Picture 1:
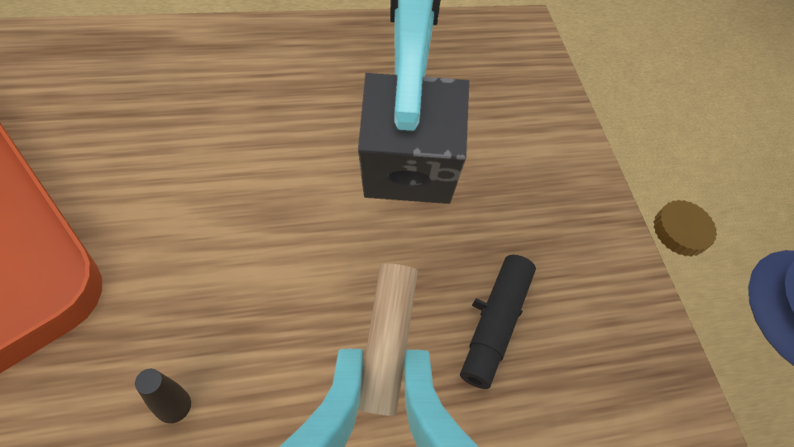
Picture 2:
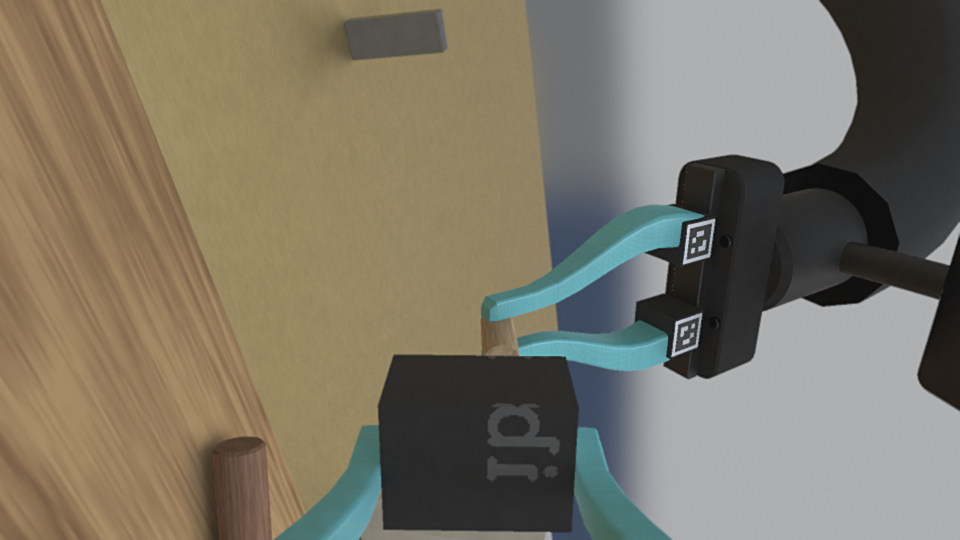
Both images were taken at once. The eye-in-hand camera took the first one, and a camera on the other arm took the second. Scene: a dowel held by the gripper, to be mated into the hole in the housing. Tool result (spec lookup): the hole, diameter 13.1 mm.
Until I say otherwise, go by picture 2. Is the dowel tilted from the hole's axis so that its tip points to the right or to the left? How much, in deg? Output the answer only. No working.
2 degrees right
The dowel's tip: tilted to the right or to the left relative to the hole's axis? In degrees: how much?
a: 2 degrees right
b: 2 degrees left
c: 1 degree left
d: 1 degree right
a
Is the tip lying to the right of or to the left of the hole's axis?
Right
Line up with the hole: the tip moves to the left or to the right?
Left
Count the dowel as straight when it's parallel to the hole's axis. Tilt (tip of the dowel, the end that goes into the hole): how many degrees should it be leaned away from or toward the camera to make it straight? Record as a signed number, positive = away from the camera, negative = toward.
5°
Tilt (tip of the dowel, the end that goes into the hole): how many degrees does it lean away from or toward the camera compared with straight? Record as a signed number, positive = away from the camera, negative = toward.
-5°
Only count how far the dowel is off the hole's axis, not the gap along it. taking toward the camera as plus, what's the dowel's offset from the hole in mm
-1.3 mm
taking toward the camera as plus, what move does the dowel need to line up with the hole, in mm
+1.3 mm
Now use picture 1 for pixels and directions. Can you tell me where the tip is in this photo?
(399, 268)
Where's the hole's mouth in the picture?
(408, 179)
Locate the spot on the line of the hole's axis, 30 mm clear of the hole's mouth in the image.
(402, 274)
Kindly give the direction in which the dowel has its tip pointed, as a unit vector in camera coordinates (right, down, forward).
[0.16, -0.96, 0.25]
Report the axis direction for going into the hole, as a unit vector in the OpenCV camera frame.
[0.07, -0.96, 0.28]
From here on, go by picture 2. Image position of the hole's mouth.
(485, 411)
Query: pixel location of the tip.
(501, 363)
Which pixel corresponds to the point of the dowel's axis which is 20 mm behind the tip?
(499, 340)
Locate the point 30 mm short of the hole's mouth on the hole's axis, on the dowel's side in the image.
(485, 358)
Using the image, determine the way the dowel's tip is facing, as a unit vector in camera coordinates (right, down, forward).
[0.01, 0.23, -0.97]
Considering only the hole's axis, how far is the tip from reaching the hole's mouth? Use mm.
29.1 mm
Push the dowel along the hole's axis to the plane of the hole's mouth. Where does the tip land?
(504, 416)
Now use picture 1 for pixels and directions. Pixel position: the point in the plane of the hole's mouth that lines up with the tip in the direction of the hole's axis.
(405, 173)
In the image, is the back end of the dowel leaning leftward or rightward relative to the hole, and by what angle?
Leftward, 5°
